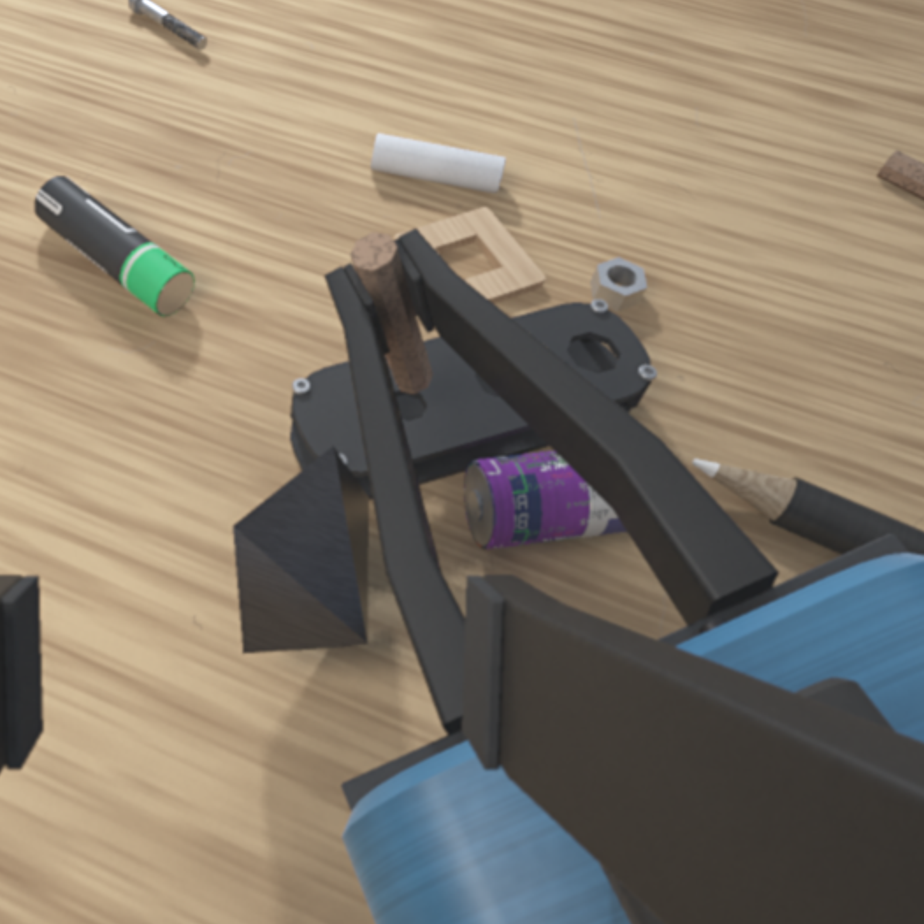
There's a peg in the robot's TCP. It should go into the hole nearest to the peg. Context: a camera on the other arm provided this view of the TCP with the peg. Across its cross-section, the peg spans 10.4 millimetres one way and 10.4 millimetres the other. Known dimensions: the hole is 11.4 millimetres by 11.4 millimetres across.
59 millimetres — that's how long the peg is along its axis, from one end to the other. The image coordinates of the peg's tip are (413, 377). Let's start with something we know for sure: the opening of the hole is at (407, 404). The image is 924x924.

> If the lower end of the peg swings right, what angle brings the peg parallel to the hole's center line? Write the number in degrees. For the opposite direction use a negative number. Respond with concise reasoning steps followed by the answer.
Lower end at (413, 377)
50 mm back along its center line: (380, 273)
If it were straight, that would be at (447, 250)
The difference has a component of 58.5 px left
At about 4.08 px/mm, that's 58.5 / 4.08 = 14.3 mm
Its upper end leans asin(14.3 / 50) = 17° that way, so its lower end points right
=> -17
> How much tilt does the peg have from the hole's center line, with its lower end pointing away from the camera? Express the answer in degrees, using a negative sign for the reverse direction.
12
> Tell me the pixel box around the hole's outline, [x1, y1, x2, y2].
[388, 389, 426, 420]
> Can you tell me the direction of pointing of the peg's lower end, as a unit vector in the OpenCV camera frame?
[0.31, 0.42, 0.85]
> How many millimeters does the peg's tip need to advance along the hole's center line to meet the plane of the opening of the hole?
14.0 mm
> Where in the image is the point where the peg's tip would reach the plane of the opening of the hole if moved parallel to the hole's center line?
(405, 406)
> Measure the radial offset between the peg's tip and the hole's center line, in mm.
0.9 mm
